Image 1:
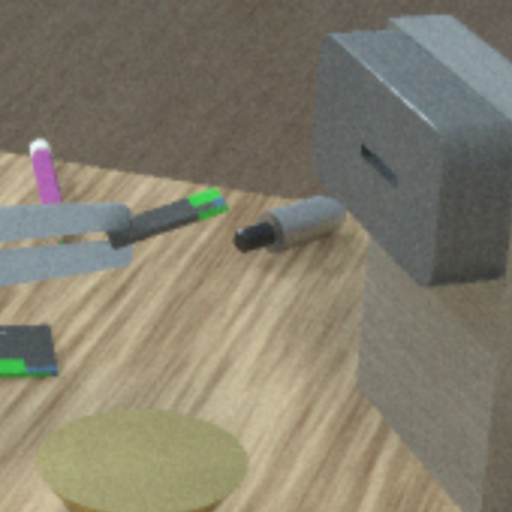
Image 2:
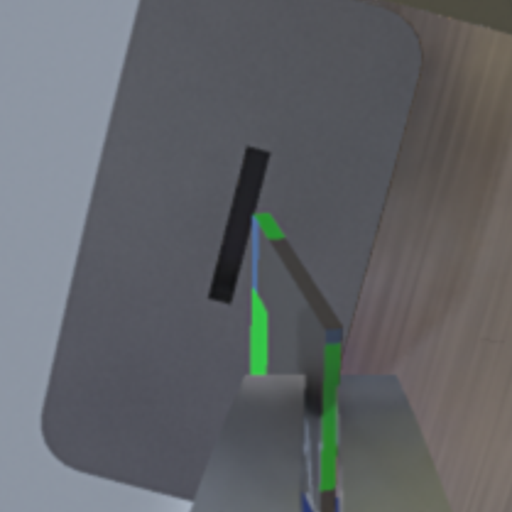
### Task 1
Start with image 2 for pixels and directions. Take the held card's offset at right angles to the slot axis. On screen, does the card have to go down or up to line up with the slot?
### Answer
Up
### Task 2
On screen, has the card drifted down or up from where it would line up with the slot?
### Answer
Down
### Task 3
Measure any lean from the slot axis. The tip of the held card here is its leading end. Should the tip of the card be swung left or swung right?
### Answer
It should be swung right.
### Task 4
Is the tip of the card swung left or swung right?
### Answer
It's swung left.
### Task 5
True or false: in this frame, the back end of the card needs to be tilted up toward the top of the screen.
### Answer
True
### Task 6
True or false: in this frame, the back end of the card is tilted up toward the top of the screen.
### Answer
False
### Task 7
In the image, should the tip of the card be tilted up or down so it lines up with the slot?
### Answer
down
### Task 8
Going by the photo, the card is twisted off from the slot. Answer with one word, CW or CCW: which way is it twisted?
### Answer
CCW
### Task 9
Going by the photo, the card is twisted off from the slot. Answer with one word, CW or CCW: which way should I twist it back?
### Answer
CW
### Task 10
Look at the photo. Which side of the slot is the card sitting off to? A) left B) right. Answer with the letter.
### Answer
B
